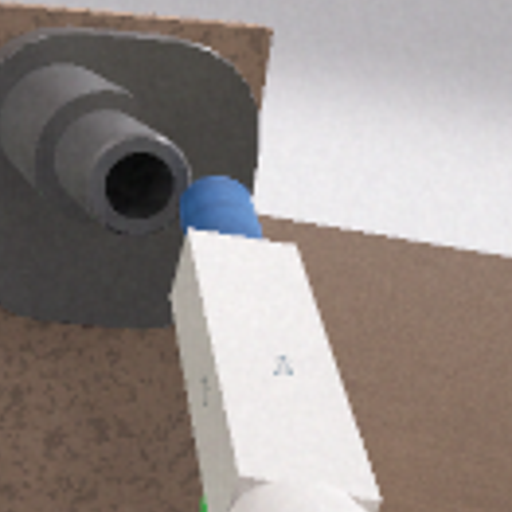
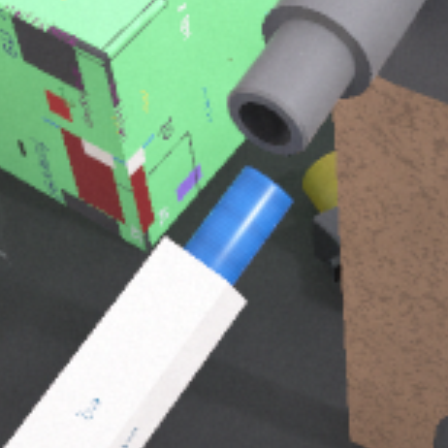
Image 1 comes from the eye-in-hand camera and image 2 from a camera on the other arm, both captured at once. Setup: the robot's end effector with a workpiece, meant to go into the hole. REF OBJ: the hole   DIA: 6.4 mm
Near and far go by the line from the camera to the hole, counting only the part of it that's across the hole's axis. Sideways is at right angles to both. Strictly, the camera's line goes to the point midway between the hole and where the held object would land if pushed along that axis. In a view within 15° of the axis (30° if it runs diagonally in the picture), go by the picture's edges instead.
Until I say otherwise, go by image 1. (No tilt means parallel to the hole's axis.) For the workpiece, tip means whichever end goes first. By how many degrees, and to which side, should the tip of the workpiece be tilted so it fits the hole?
12° to the left
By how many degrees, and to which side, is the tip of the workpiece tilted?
12° to the right
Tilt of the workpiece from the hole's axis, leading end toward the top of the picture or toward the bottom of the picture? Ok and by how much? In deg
Up, 17°
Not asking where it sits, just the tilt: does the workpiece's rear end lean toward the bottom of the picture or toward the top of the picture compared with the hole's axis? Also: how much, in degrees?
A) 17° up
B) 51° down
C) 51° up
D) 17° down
D
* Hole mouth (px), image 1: (139, 185)
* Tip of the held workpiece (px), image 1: (215, 204)
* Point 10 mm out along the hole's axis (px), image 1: (177, 214)
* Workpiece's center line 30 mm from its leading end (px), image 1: (274, 443)
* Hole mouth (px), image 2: (264, 124)
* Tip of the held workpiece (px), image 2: (269, 184)
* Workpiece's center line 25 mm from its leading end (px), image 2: (106, 404)
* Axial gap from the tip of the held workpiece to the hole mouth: 7 mm
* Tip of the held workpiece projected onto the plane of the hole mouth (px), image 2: (301, 136)
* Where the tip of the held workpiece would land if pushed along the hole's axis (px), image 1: (188, 186)
